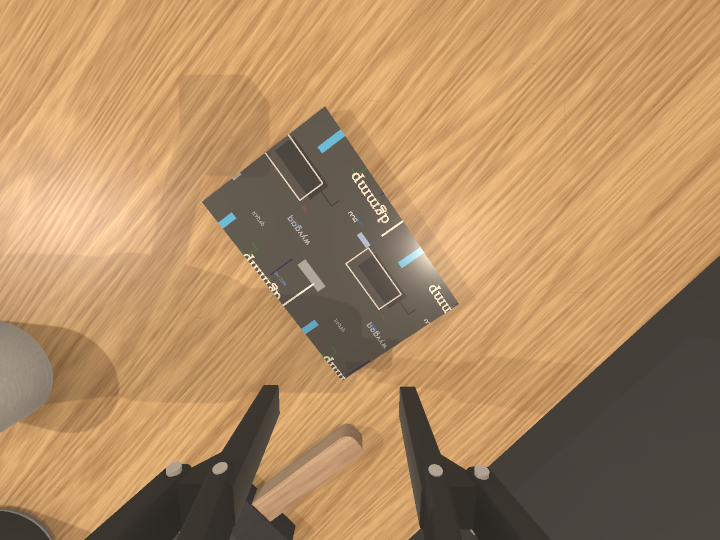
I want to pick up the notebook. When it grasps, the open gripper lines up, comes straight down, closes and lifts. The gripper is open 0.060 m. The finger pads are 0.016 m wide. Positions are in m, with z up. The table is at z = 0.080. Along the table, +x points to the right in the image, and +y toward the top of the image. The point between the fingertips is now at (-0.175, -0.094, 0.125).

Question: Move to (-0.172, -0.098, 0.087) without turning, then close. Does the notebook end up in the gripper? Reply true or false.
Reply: false
